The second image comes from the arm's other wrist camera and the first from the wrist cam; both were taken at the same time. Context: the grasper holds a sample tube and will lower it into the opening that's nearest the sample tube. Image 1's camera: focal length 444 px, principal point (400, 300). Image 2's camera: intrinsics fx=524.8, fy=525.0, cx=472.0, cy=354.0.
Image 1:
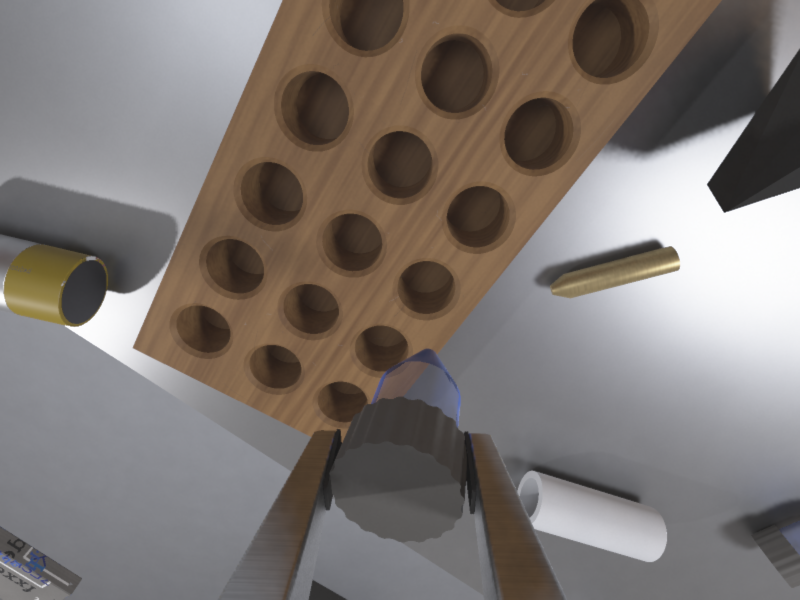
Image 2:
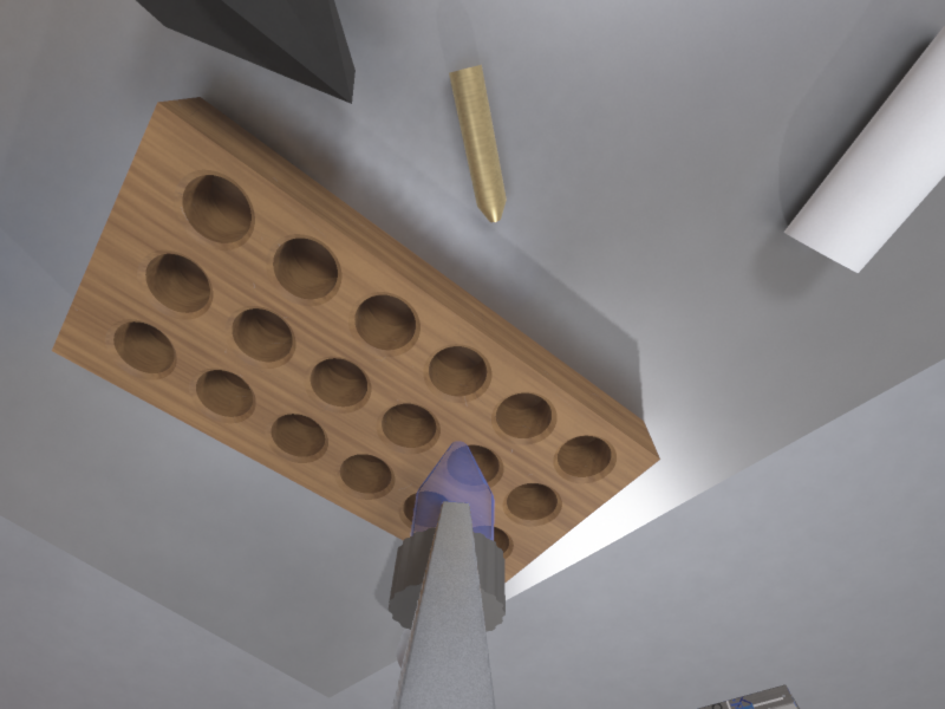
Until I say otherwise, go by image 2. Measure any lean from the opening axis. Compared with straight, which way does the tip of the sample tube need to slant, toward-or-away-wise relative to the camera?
Away from the camera
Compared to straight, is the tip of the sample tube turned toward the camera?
Yes
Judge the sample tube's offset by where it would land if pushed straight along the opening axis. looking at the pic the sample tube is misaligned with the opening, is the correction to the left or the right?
to the left
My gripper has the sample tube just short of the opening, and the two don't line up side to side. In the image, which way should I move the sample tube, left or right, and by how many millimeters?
Left, 2.9 mm
